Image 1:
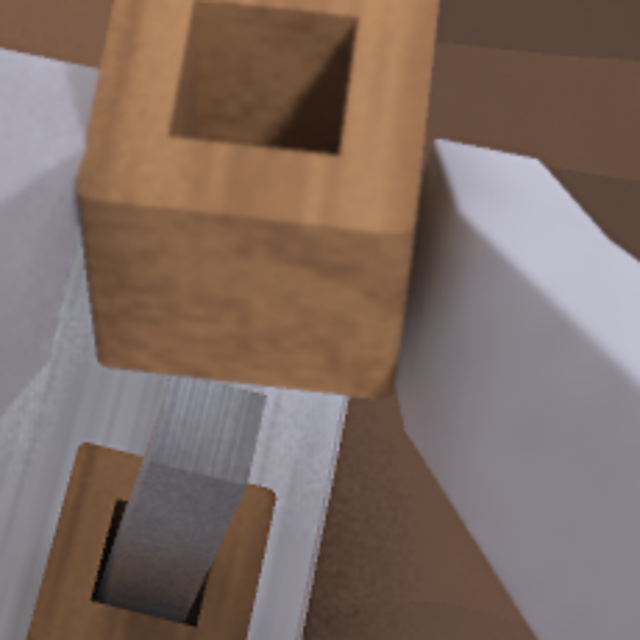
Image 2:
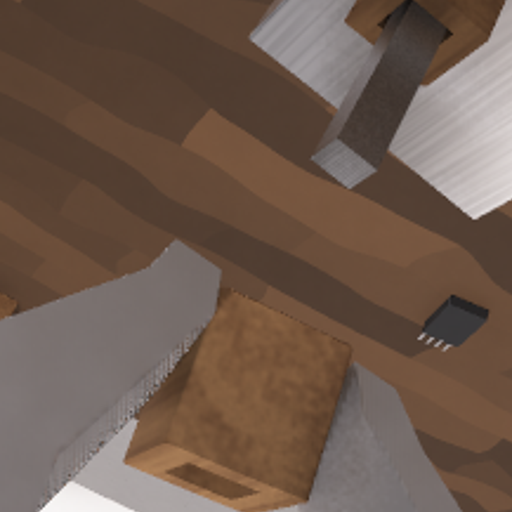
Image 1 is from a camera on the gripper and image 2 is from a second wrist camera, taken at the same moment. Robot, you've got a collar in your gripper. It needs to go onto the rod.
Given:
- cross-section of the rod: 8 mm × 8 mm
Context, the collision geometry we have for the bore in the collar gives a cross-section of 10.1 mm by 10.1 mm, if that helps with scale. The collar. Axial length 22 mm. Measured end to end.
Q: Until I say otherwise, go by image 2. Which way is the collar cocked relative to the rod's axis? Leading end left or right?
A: Left

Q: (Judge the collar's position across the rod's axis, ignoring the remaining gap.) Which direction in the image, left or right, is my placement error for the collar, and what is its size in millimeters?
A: Right, 1 mm

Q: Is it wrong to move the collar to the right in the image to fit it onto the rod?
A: Yes

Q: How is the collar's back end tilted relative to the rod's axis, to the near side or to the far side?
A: Far side

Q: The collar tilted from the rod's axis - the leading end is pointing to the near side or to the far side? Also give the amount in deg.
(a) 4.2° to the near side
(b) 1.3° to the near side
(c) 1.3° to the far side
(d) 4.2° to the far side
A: a

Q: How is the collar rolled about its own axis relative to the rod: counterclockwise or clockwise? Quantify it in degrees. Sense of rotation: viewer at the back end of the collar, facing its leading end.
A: Counterclockwise, 3.8°

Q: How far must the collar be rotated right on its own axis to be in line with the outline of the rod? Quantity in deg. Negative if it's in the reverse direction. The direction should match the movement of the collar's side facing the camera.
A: 3.8

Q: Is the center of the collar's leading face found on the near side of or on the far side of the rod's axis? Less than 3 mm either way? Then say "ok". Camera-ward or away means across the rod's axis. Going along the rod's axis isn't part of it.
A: ok
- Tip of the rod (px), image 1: (209, 427)
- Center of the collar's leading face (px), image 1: (263, 255)
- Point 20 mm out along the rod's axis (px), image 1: (249, 324)
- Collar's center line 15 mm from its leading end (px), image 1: (264, 135)
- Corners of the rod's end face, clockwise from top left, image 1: (172, 370), (267, 395), (247, 485), (149, 461)
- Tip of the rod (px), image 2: (343, 164)
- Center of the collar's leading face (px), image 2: (260, 334)
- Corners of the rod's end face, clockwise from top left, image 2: (310, 158), (336, 138), (377, 170), (349, 189)
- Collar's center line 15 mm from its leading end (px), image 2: (226, 435)
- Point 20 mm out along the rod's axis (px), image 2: (290, 263)
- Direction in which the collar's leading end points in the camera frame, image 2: [0.30, -0.82, 0.49]
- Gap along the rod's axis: 32 mm
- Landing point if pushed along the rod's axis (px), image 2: (350, 166)
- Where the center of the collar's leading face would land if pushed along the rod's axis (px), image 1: (195, 432)

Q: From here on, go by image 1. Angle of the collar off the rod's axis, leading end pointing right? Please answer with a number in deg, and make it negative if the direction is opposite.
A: 9.9

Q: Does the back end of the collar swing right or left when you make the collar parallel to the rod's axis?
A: Right

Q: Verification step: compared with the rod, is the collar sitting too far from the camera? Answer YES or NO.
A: NO

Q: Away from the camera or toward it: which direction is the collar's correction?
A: Away from the camera.
